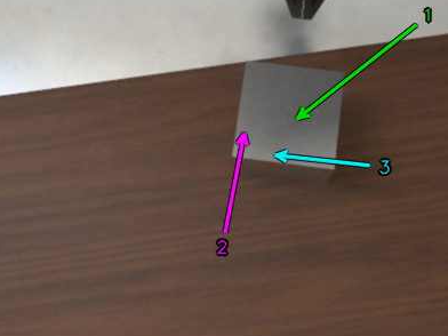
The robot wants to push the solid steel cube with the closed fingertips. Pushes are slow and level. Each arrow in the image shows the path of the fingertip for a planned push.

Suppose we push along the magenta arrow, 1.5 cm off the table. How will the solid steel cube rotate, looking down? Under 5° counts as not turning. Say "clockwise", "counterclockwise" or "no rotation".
clockwise
